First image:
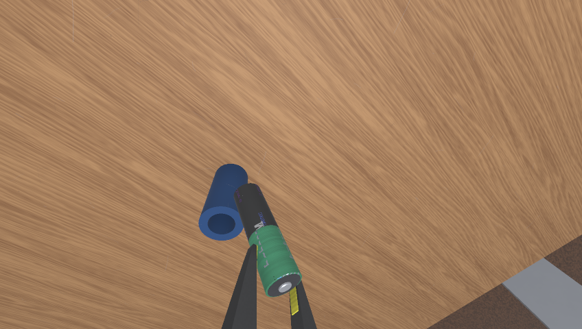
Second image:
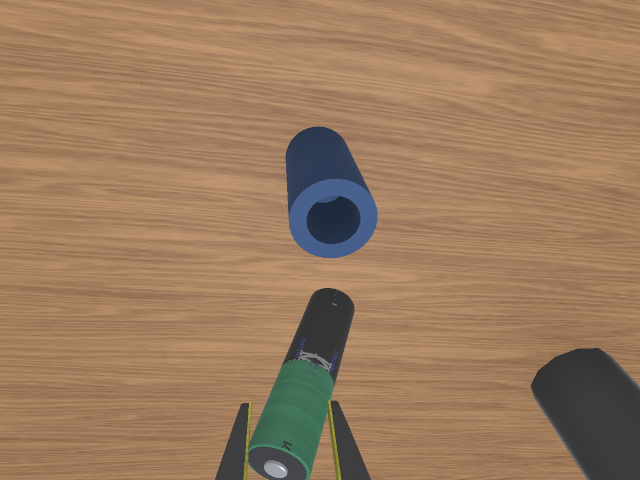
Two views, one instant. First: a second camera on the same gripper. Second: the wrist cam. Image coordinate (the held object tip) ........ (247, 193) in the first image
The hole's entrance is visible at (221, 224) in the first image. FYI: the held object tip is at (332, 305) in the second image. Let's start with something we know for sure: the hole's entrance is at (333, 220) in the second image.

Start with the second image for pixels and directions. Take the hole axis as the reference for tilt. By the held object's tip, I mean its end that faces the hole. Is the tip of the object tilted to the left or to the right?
The tip is tilted to the right.
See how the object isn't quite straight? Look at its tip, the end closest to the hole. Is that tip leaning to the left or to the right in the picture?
Right
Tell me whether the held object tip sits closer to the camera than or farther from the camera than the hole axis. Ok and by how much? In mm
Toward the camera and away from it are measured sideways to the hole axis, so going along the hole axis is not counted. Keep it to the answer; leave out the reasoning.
farther, 34.8 mm
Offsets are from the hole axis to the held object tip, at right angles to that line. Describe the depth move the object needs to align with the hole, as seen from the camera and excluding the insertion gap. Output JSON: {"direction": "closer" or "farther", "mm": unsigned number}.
{"direction": "closer", "mm": 34.8}
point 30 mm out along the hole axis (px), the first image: (214, 257)
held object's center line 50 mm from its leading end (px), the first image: (273, 257)
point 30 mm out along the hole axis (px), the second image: (345, 267)
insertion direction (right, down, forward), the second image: [-0.09, -0.51, 0.86]
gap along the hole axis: 4.7 mm
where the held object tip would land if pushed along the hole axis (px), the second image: (330, 298)
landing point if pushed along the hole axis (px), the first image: (247, 189)
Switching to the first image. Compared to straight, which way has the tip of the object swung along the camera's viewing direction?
Toward the camera
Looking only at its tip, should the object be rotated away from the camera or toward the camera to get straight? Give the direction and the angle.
Away from the camera, 6°
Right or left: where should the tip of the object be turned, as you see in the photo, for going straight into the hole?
right
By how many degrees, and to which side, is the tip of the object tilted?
19° to the left
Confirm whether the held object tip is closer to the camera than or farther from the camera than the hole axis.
closer
